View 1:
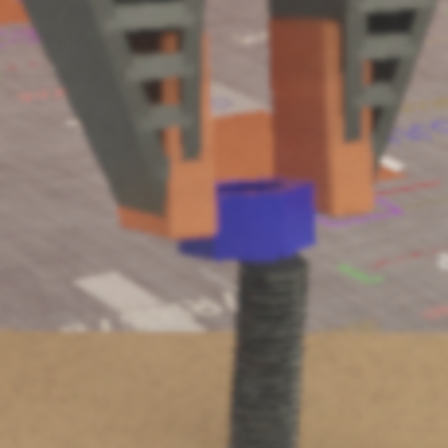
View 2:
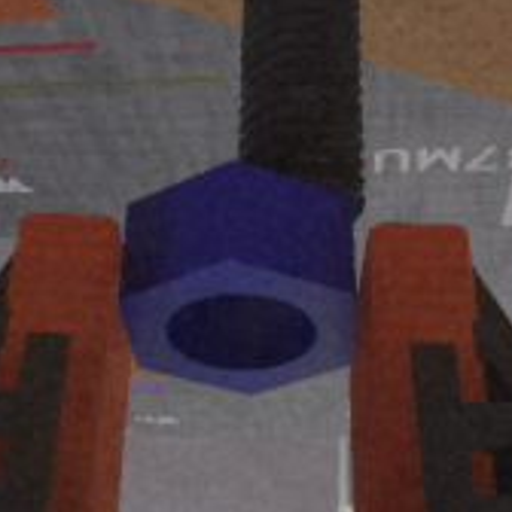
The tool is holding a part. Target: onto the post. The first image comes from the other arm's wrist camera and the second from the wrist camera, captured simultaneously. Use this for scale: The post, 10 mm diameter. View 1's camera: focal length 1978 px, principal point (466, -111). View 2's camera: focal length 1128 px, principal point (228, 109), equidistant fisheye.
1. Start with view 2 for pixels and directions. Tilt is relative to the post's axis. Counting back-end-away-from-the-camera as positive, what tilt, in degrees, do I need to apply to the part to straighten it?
13 degrees

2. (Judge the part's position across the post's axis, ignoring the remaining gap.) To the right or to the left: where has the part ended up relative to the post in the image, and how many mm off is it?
To the left, 4 mm
